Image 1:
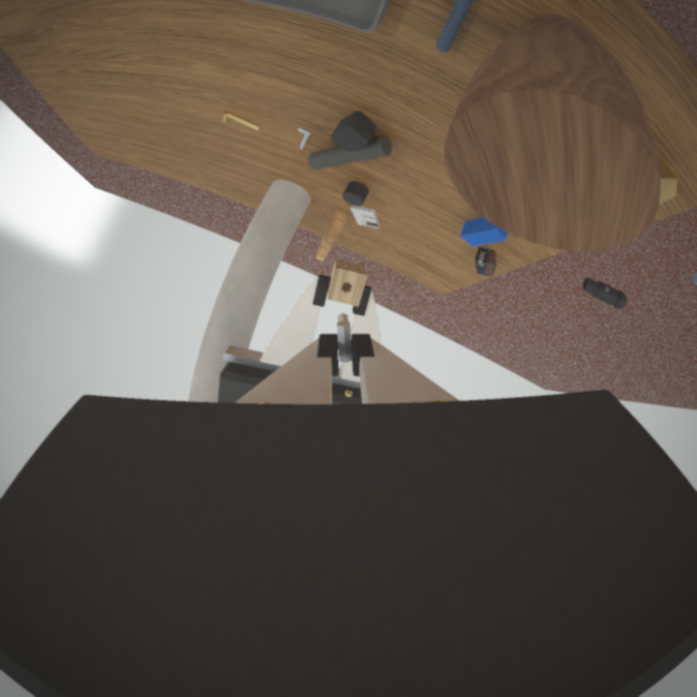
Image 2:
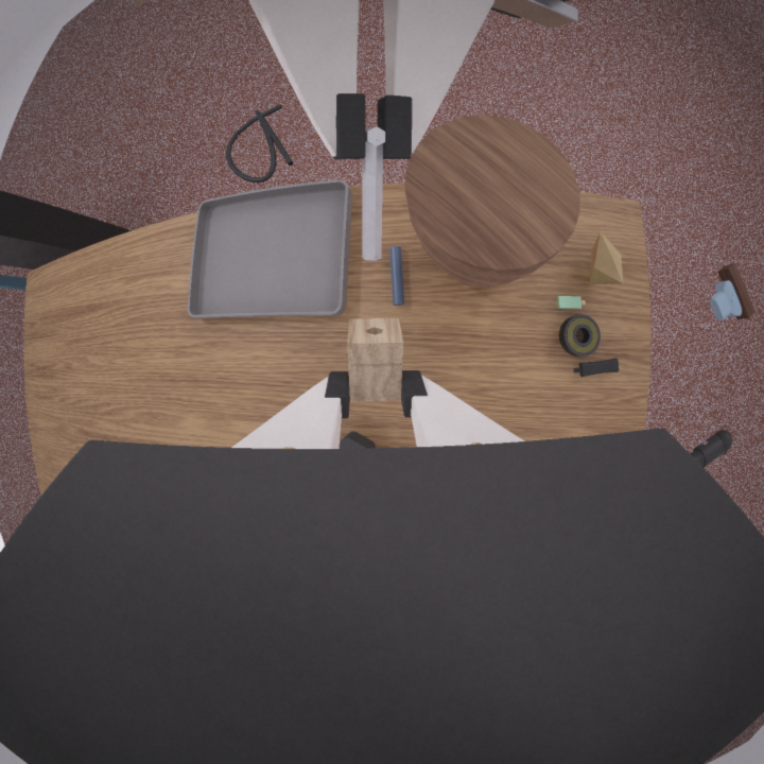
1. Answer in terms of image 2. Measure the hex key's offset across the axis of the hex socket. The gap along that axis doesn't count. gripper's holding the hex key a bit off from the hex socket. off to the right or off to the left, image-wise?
to the left
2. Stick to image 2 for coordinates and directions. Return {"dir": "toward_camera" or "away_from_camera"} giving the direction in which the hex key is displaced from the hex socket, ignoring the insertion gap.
{"dir": "toward_camera"}
